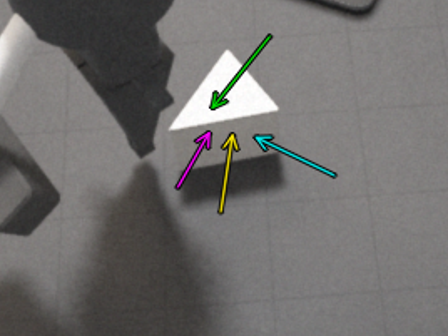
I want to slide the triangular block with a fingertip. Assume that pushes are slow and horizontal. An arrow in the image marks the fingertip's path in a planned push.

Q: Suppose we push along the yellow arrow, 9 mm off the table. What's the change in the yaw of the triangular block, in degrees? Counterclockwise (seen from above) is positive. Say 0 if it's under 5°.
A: 0
